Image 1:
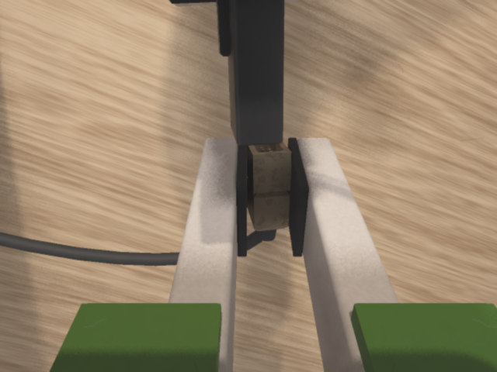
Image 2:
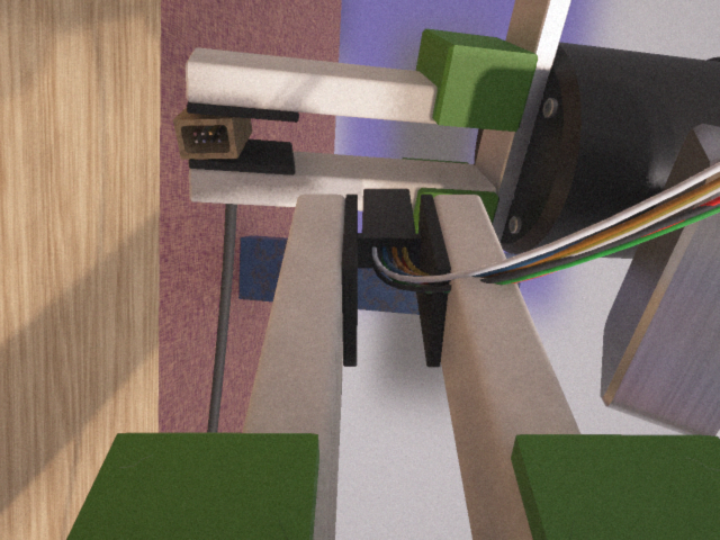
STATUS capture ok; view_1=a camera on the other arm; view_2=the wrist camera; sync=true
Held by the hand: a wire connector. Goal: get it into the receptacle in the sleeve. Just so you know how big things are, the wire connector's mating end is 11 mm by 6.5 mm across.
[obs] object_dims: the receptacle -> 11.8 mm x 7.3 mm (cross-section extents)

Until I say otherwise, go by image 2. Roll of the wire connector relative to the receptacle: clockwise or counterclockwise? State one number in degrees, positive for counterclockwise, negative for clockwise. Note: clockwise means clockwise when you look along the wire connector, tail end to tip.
-1
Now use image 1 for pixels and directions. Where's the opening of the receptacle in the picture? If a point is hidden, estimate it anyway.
(266, 145)
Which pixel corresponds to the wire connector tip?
(255, 135)
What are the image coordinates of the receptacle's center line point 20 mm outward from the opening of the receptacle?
(266, 71)
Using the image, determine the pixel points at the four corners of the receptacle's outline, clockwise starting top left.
(250, 140), (275, 138), (284, 150), (257, 152)
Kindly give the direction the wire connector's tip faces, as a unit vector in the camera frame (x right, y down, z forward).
[0.03, 0.92, 0.38]
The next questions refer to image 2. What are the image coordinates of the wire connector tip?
(386, 200)
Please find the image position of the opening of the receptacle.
(205, 139)
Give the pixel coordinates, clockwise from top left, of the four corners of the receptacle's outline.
(180, 125), (226, 124), (230, 152), (185, 153)
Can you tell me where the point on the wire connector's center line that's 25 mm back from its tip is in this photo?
(388, 252)
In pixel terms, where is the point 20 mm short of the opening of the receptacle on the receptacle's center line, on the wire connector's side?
(183, 168)
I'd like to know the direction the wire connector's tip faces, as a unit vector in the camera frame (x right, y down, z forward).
[0.02, -0.53, 0.85]
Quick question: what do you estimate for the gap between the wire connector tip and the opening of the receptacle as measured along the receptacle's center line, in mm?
16.0 mm
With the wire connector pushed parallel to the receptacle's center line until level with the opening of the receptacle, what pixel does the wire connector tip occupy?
(383, 175)
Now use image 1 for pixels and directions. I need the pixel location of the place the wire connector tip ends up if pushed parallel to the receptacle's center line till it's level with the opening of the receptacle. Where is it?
(256, 228)
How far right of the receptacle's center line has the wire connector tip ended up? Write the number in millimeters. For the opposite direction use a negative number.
-2.3
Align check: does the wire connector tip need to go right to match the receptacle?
yes
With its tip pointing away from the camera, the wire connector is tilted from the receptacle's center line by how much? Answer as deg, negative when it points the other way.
-1
